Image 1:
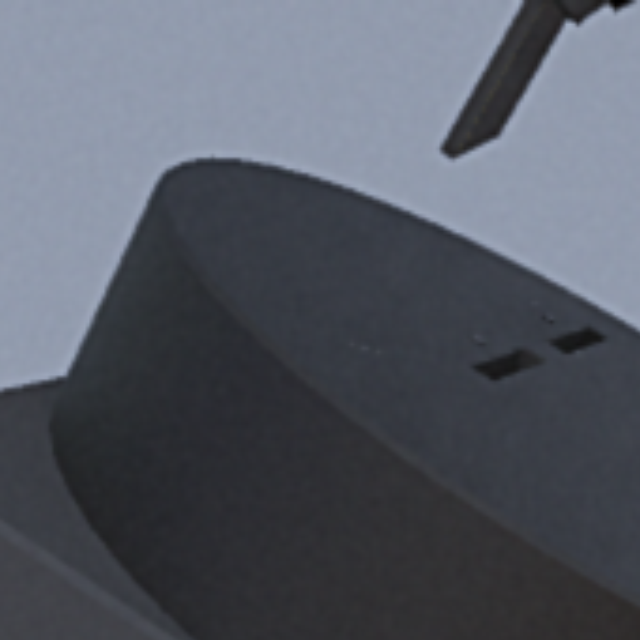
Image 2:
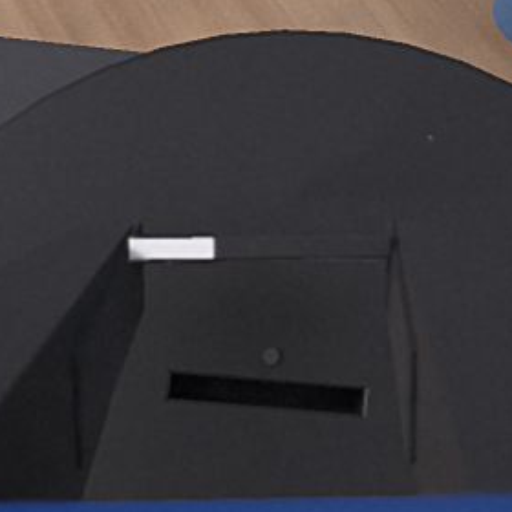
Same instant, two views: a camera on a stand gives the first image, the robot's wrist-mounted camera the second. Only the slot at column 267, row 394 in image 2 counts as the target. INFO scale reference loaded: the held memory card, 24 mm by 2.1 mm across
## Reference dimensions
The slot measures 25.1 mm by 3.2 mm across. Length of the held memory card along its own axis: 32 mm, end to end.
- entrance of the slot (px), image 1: [508, 362]
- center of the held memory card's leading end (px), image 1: [469, 144]
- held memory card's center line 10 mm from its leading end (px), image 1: [512, 69]
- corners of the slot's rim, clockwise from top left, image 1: [469, 364], [524, 346], [544, 360], [491, 379]
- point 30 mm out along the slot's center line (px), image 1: [635, 141]
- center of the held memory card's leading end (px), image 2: [274, 252]
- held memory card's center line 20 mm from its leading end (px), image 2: [266, 249]
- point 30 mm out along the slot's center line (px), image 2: [272, 410]
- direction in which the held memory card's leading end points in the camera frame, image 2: [-0.05, 0.13, 0.99]
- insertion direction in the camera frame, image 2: [-0.11, 0.17, 0.98]
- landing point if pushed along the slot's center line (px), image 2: [270, 260]
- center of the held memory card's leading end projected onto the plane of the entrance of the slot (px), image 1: [392, 289]
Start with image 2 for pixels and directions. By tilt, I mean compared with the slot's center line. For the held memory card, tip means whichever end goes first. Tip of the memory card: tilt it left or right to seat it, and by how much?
Left by 3°
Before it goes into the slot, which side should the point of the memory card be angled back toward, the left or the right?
It should be angled back toward the left.
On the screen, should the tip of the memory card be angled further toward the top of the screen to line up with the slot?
No
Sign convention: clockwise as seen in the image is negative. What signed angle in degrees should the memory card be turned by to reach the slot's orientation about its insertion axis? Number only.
-6
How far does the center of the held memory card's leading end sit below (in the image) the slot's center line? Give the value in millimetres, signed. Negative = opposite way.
-17
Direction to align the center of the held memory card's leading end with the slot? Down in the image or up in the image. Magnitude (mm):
17 mm down
